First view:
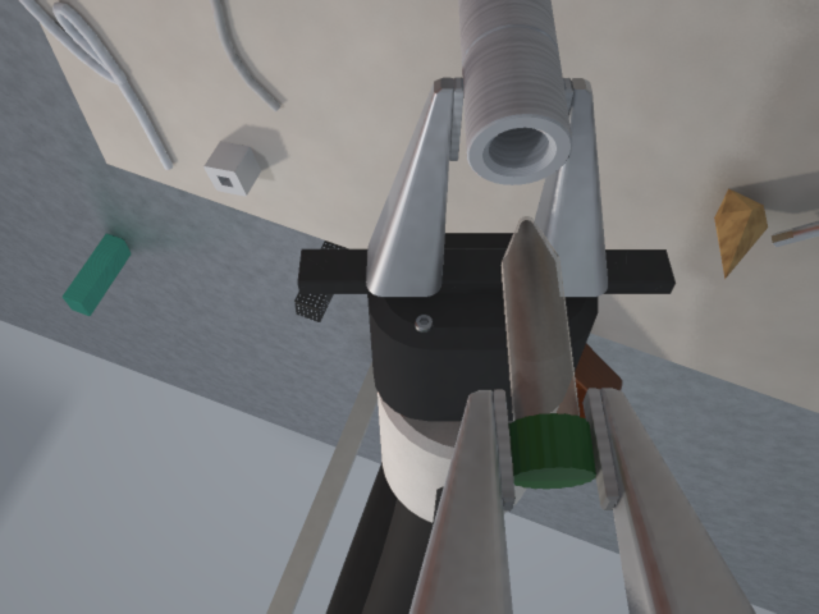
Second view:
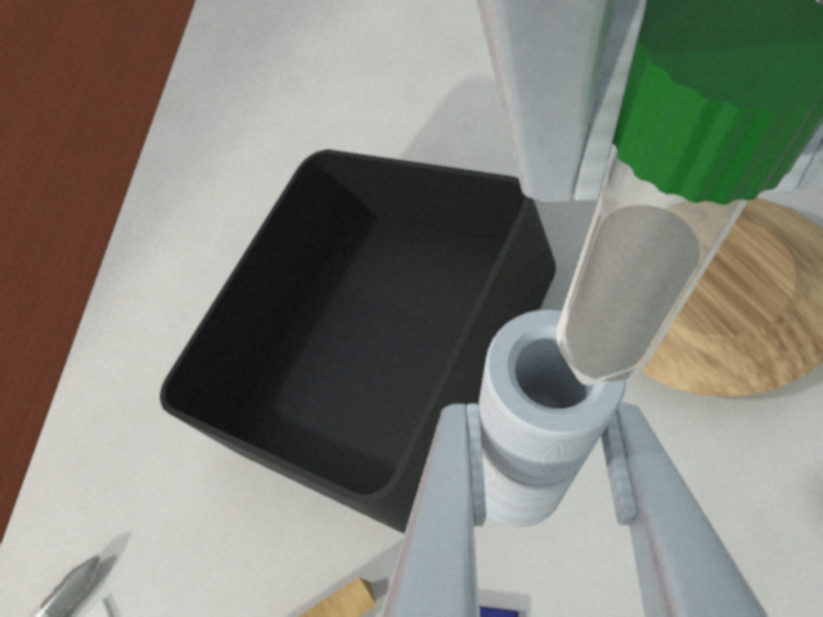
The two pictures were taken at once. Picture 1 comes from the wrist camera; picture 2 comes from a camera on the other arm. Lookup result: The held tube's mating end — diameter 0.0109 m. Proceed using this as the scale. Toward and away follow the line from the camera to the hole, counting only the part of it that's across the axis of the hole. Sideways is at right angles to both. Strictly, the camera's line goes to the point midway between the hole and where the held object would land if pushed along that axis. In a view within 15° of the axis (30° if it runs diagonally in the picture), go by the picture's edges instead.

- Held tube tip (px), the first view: (526, 220)
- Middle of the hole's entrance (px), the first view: (519, 153)
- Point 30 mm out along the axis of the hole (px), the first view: (533, 287)
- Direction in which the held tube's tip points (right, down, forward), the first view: [0.00, -0.88, 0.48]
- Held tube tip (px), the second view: (587, 375)
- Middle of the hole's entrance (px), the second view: (556, 368)
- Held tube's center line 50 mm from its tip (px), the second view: (743, 39)
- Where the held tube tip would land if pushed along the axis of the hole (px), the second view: (571, 409)
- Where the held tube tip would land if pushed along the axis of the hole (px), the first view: (521, 174)
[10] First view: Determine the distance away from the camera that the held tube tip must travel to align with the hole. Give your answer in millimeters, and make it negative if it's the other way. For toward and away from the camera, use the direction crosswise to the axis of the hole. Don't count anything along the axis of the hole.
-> -6.6
